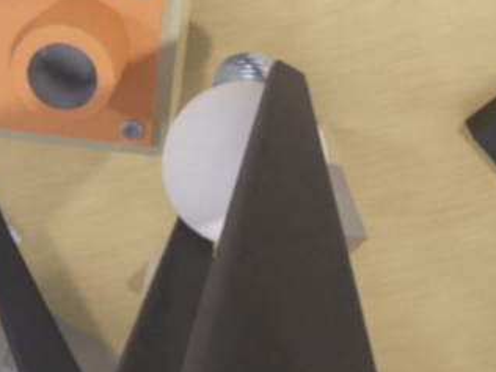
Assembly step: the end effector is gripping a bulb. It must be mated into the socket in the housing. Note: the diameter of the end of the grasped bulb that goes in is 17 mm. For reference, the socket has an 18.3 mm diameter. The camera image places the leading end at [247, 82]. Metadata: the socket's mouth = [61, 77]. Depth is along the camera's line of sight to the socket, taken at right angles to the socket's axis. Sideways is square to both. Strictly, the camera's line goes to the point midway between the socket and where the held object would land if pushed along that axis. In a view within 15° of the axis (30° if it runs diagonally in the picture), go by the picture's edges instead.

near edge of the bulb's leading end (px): [258, 54]
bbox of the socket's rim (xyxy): [26, 42, 97, 110]
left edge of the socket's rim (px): [27, 66]
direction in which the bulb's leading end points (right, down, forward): [-0.06, -0.54, 0.84]
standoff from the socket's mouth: 1.1 mm
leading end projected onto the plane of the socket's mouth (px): [248, 80]
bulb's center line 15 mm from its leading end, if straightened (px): [246, 111]
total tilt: 0 deg
